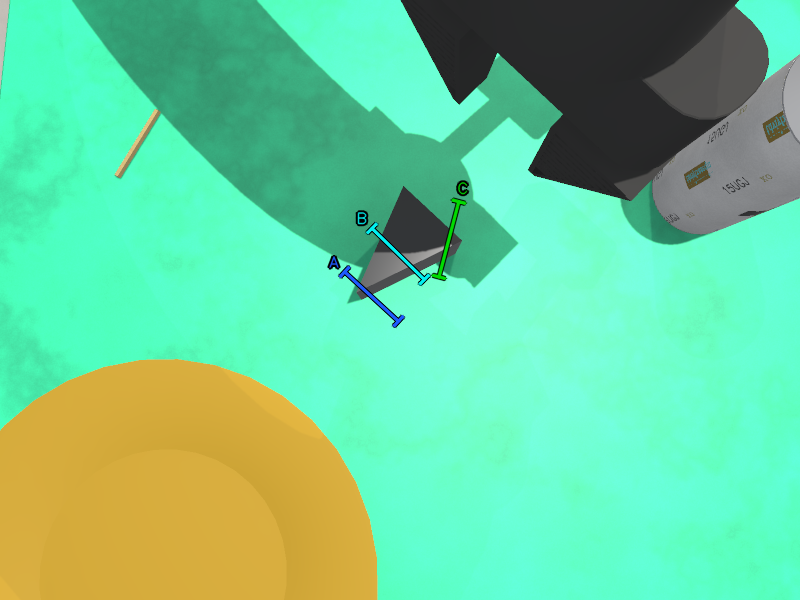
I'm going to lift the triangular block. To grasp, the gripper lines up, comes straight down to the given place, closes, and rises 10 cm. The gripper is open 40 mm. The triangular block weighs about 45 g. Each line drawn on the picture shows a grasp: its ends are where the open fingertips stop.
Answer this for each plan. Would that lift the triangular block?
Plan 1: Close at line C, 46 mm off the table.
No.
